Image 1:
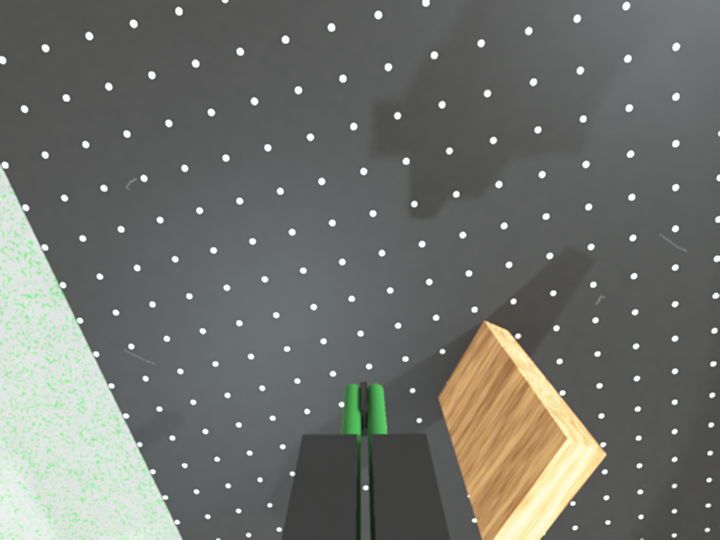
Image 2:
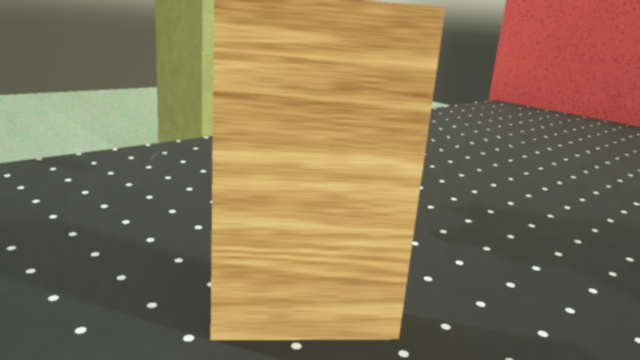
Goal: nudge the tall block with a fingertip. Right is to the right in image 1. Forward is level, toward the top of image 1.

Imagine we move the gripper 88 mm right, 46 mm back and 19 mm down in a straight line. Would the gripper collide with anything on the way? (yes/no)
yes
